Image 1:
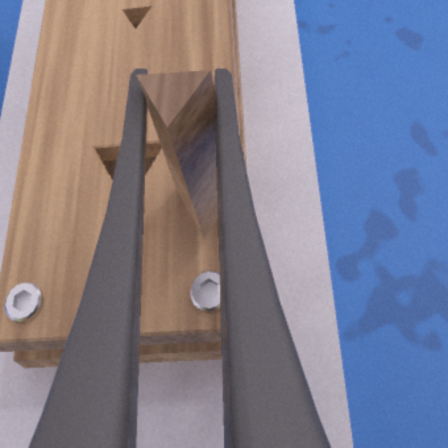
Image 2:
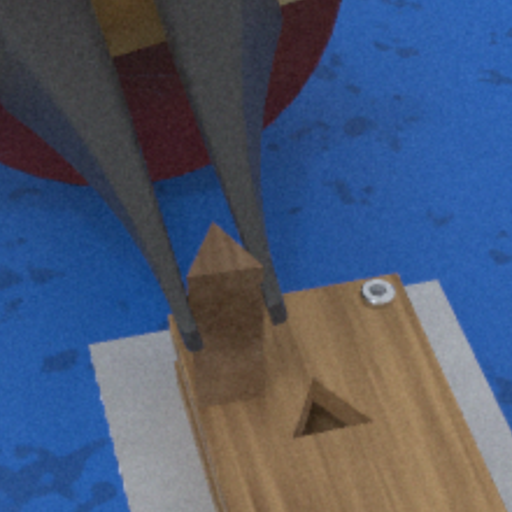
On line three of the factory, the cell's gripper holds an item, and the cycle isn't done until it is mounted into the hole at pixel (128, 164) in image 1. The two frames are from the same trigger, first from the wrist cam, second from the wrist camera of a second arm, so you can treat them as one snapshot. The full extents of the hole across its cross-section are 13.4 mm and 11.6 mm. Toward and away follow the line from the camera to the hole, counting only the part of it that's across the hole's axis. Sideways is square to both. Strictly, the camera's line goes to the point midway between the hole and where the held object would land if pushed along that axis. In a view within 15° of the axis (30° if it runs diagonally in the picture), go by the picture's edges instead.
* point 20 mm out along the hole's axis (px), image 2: (326, 319)
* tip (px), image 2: (227, 387)
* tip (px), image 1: (206, 203)
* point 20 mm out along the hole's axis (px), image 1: (98, 108)
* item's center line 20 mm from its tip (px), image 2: (223, 305)

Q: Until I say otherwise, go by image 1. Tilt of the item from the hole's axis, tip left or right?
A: left

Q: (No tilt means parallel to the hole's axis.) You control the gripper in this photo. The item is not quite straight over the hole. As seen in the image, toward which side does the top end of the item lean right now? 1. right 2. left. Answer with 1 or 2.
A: 1

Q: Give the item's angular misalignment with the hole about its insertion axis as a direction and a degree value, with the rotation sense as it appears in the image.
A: clockwise 2.7 deg
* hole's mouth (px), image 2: (326, 411)
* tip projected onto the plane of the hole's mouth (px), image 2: (227, 389)
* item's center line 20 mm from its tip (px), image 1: (184, 134)
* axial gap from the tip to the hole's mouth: 0.6 mm

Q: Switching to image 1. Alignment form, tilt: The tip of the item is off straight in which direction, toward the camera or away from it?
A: The tip is off straight by 6.4° toward the camera.

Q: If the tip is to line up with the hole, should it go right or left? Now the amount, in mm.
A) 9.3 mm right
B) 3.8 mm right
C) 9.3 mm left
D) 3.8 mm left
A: C
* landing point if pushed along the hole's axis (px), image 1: (206, 205)

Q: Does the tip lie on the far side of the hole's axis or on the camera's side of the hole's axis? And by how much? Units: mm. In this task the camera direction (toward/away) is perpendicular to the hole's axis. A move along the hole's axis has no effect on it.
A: 13.6 mm to the camera's side

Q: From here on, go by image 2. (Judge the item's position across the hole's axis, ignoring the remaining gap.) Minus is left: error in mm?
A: -15.6 mm

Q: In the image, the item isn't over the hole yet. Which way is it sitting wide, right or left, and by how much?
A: Left, 15.6 mm

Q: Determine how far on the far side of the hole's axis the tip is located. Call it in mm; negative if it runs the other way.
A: 5.3
